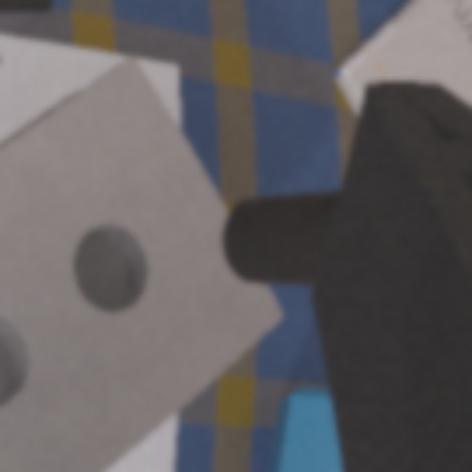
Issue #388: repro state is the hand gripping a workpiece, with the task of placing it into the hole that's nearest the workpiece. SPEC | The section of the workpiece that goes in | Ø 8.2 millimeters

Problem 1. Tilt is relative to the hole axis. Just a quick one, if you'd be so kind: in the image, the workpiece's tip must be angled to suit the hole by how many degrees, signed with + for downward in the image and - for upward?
+7°
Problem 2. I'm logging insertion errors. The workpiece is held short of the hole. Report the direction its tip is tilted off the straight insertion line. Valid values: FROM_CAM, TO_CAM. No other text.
FROM_CAM
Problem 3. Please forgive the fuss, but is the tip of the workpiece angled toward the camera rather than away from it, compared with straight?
No
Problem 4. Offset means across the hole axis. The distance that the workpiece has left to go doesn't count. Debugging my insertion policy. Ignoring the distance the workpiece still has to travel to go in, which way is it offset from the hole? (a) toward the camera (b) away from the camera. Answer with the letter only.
b
